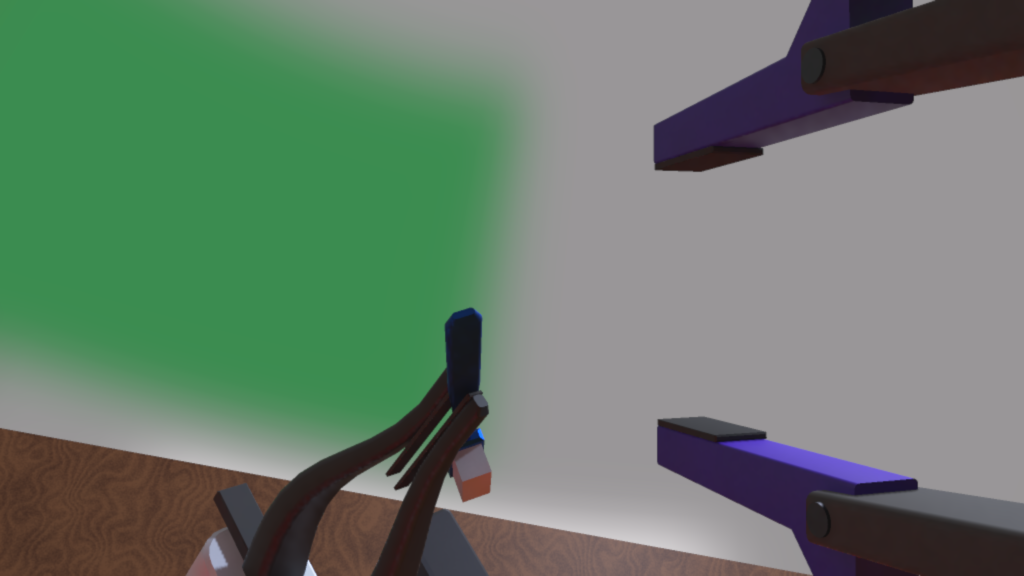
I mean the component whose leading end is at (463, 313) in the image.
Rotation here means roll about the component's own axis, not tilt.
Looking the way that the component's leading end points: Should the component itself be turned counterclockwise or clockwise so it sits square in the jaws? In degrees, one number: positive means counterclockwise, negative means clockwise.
-12
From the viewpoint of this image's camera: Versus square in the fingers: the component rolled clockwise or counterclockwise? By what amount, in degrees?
12 degrees clockwise
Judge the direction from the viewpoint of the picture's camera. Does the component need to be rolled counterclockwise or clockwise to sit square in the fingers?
counterclockwise
